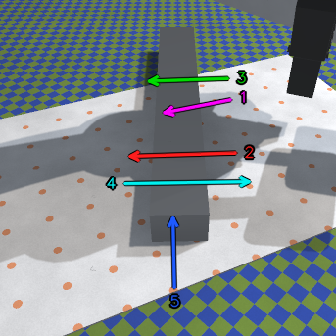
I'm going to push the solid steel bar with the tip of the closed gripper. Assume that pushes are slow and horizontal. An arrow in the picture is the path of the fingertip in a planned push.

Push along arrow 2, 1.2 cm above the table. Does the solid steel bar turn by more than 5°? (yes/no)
yes

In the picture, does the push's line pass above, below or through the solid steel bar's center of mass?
Below it

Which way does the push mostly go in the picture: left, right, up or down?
left

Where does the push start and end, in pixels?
From [235, 152] to [130, 156]
